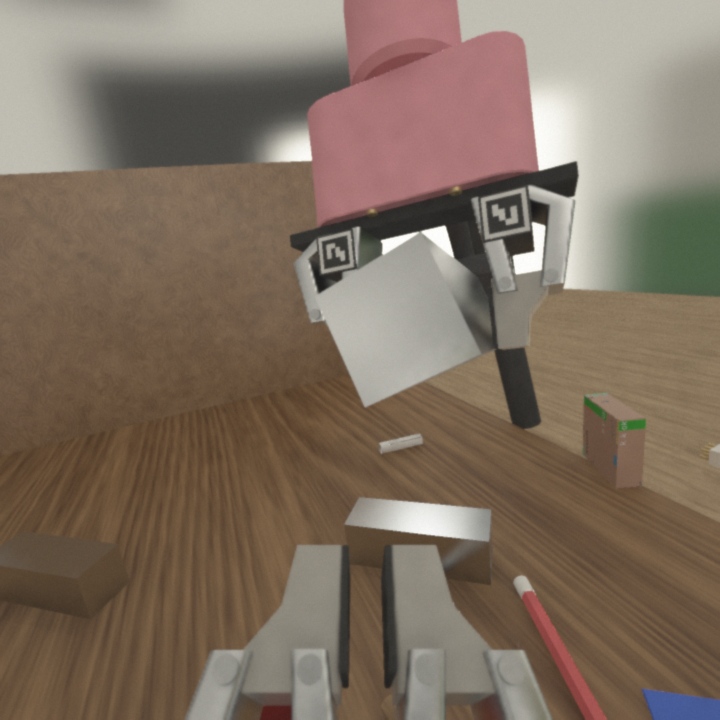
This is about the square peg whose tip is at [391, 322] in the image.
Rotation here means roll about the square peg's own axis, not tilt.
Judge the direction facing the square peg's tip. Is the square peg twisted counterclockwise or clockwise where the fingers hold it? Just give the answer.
Counterclockwise

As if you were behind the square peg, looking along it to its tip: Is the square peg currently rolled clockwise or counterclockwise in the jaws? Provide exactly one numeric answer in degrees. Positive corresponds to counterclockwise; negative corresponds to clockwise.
-19

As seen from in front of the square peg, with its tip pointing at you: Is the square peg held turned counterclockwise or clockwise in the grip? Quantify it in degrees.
Counterclockwise, 19°
